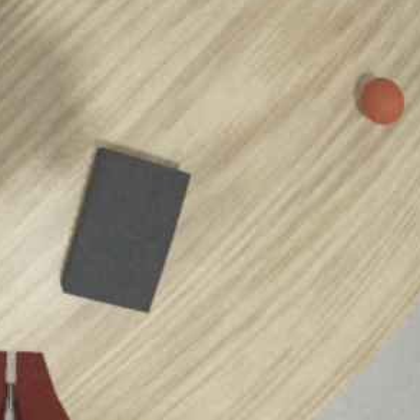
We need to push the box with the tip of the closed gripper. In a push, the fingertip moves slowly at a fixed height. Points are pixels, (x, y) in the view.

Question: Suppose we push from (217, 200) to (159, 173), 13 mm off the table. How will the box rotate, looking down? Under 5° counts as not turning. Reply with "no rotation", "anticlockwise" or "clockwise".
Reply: anticlockwise
